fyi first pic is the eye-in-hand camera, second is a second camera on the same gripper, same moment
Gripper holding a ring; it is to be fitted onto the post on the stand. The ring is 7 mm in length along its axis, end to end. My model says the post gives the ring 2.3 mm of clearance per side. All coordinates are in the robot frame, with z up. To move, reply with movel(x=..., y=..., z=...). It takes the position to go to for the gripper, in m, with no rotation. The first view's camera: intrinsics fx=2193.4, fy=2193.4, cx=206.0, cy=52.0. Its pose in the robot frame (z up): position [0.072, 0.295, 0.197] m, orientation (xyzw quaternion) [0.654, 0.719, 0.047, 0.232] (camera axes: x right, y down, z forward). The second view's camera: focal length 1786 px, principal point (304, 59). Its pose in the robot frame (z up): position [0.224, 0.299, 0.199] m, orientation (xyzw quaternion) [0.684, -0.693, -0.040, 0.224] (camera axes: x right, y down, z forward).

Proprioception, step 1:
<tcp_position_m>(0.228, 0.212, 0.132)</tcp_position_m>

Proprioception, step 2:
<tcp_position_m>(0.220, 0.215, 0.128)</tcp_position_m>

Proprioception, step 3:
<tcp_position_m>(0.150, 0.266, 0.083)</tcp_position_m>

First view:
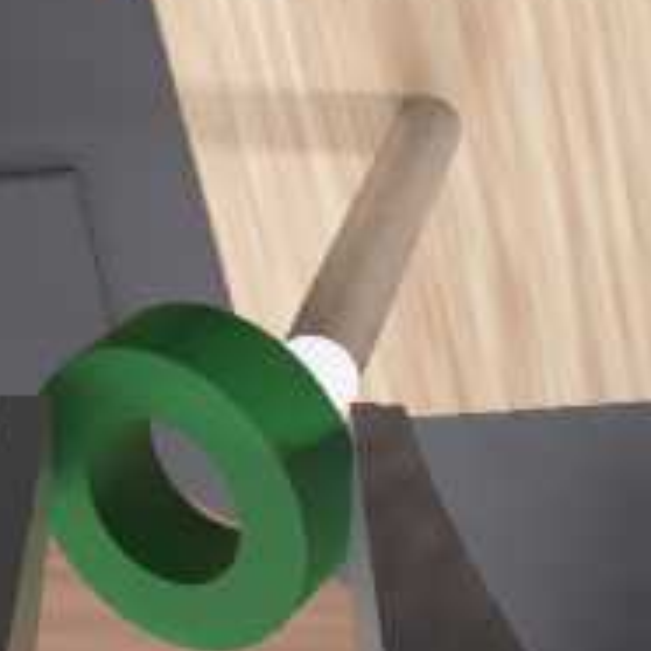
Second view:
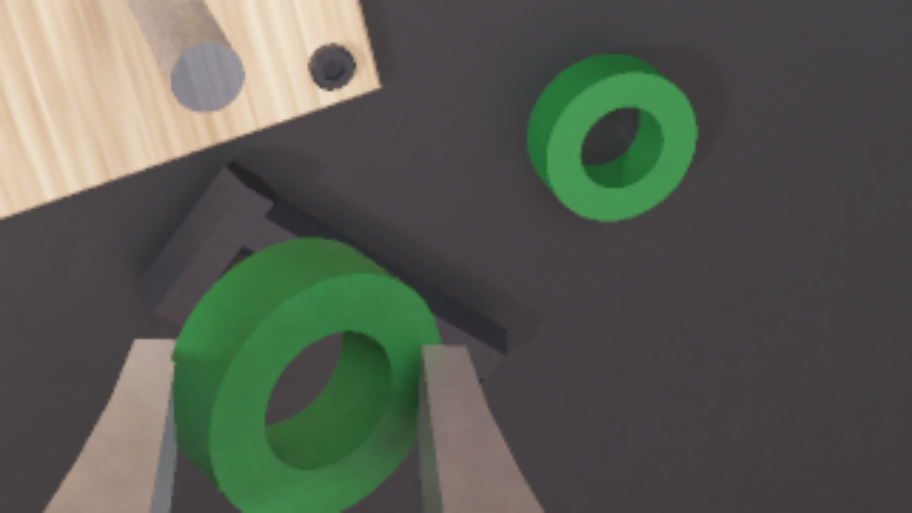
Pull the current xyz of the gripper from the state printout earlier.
(0.150, 0.266, 0.083)

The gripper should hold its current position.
movel(x=0.150, y=0.266, z=0.083)

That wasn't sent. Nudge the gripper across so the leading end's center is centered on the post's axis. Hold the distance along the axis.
movel(x=0.162, y=0.266, z=0.083)

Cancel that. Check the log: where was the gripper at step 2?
(0.220, 0.215, 0.128)
